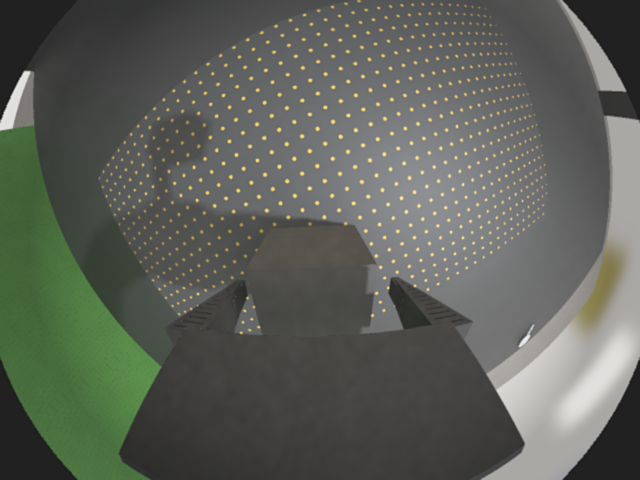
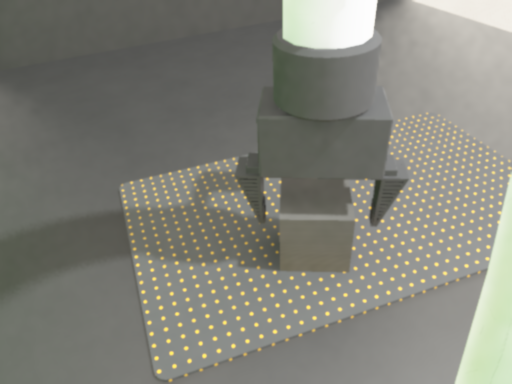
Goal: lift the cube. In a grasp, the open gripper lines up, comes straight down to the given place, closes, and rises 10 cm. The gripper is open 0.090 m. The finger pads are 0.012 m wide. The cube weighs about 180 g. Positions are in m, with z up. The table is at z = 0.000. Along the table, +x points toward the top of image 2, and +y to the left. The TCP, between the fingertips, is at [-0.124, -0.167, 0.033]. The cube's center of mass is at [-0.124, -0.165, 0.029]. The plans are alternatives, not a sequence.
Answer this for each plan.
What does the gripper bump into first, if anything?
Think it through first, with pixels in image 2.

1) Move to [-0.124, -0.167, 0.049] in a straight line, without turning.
Path of the gripper's tip: [317, 220] to [317, 205]
Height above the table: 0.033 m to 0.049 m
Nothing is in the way.
Answer: Nothing

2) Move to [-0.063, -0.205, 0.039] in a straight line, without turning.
Path of the gripper's tip: [317, 220] to [349, 172]
Height above the table: 0.033 m to 0.039 m
After 0.029 m, a finger hits the cube at [281, 196].
Answer: The cube

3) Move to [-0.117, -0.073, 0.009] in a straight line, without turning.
Path of the gripper's tip: [317, 220] to [212, 238]
Height above the table: 0.033 m to 0.009 m
After 0.019 m, a finger hits the cube at [348, 229].
Answer: The cube

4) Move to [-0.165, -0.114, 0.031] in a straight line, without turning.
Path of the gripper's tip: [317, 220] to [255, 258]
Height above the table: 0.033 m to 0.031 m
After 0.025 m, a finger hits the cube at [350, 240].
Answer: The cube
